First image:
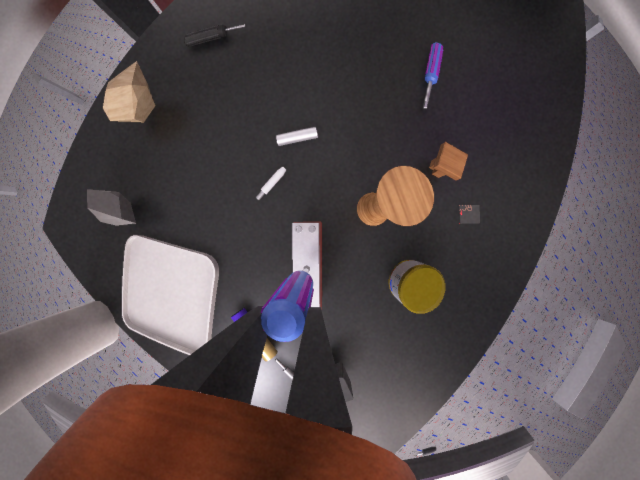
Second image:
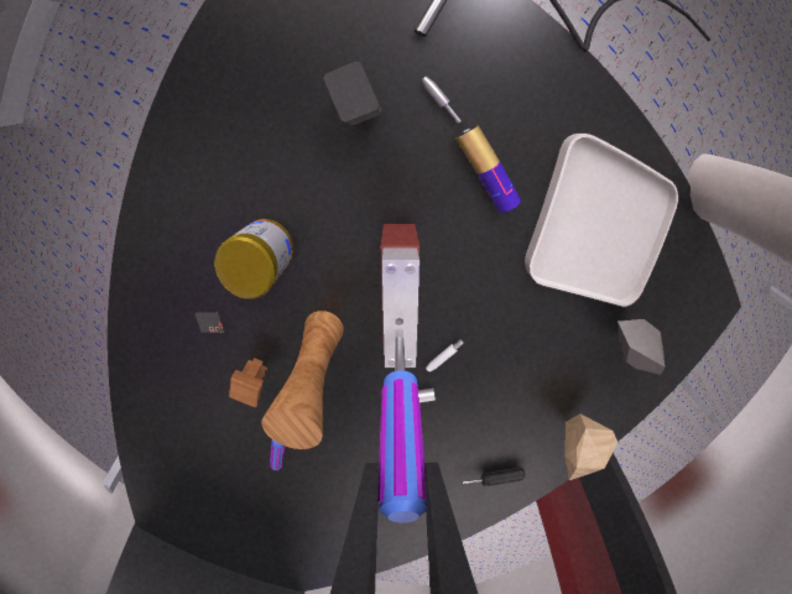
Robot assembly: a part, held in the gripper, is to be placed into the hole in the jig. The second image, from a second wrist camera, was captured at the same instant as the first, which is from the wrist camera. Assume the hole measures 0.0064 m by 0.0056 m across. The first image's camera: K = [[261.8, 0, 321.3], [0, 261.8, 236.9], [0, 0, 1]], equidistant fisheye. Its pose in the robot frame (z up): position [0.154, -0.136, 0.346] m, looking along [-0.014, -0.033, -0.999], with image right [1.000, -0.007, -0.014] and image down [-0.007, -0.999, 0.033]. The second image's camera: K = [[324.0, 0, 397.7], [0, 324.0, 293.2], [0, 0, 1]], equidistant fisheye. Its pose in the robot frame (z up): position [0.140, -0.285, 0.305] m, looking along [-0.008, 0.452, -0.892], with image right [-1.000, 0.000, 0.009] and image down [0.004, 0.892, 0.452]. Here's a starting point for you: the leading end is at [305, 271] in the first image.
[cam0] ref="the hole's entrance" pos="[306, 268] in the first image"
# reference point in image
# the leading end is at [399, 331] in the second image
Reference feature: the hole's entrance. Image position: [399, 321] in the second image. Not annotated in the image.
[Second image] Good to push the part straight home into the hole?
Yes. It's lined up and straight, so guide it straight in.
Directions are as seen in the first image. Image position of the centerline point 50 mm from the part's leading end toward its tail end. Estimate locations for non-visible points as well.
[300, 284]
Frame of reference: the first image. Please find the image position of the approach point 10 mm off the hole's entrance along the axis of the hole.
[305, 270]
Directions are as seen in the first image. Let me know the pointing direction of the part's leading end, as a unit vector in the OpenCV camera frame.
[0.01, -0.03, 1.00]
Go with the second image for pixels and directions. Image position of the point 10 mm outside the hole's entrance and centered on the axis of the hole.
[399, 329]
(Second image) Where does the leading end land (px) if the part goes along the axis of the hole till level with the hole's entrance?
[399, 321]
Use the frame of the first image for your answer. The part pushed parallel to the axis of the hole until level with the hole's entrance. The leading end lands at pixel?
[306, 269]
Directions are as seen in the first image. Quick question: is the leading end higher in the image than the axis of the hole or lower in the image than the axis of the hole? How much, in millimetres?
Lower, 0.3 mm
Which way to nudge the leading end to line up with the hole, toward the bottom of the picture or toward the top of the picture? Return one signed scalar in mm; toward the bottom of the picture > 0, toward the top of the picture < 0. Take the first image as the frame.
-0.3
